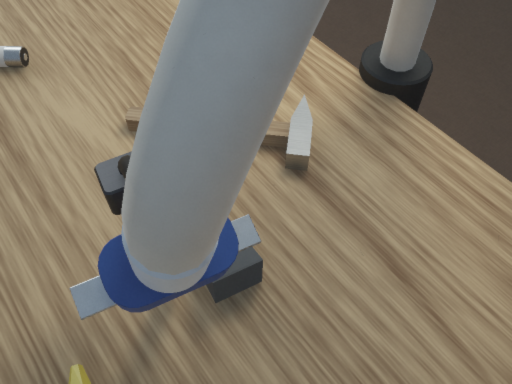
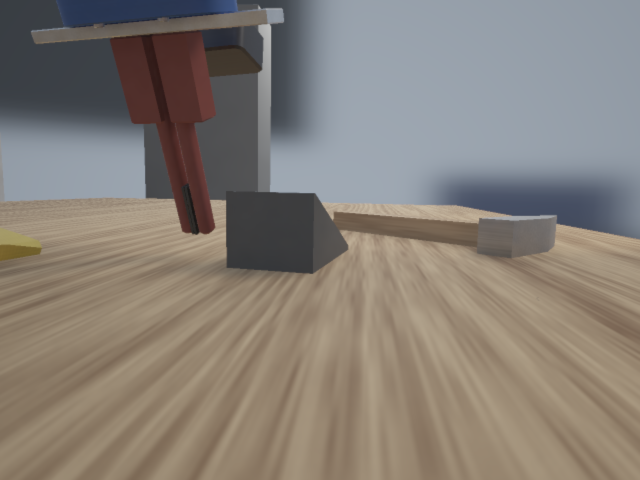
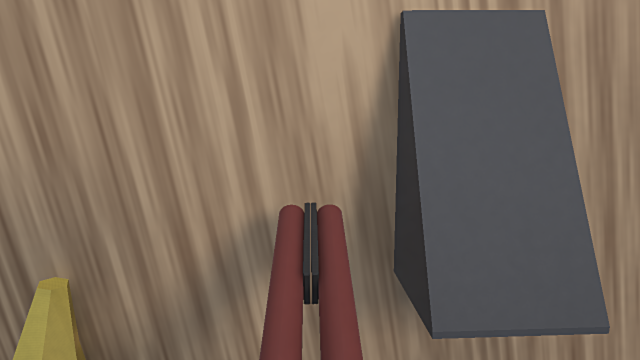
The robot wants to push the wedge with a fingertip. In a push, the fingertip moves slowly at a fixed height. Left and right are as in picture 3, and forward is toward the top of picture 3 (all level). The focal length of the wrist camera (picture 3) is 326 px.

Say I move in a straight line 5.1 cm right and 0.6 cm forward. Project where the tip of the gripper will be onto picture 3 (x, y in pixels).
(471, 195)

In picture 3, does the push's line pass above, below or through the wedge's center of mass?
Through it

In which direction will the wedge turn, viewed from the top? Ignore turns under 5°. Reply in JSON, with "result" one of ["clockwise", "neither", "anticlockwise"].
{"result": "neither"}
